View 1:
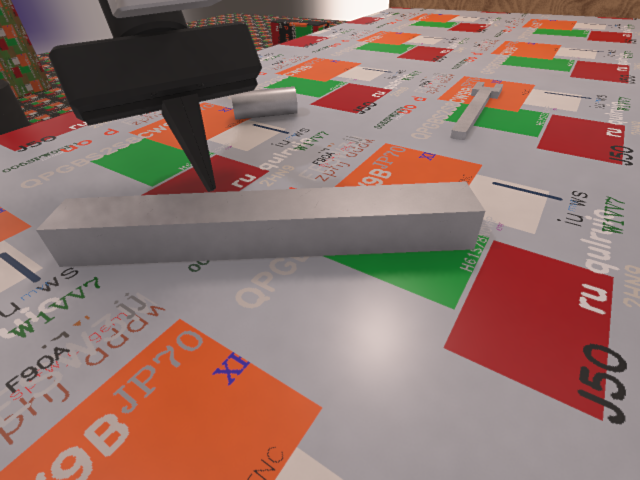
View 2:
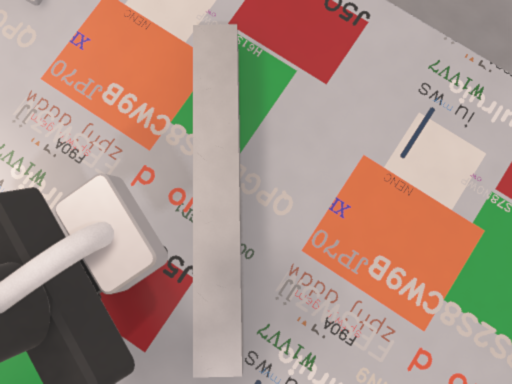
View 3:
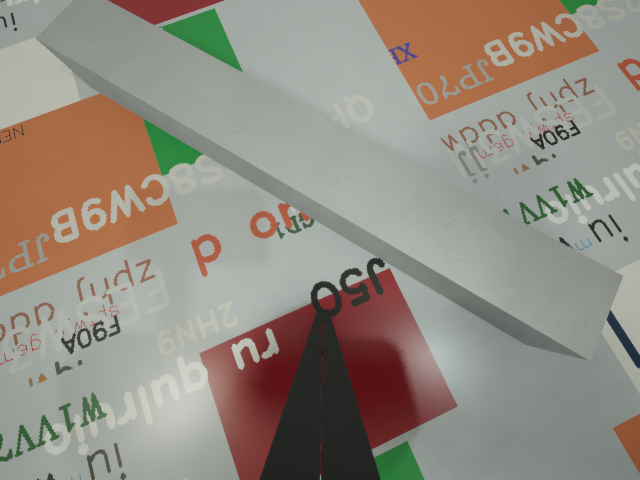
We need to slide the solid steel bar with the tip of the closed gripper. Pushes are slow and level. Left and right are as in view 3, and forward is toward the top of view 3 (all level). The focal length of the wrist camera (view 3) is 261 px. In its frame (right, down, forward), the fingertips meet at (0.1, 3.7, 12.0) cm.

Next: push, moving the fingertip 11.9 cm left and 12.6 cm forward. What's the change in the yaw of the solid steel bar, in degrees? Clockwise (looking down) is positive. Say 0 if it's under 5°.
0

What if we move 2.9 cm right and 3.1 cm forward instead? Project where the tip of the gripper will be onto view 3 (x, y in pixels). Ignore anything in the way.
(383, 252)
